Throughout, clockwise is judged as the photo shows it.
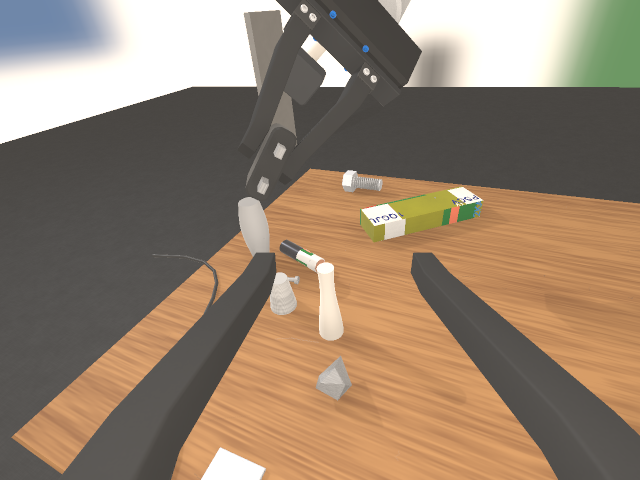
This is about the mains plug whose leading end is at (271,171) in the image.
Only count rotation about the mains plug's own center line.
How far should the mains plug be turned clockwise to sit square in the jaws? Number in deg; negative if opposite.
10
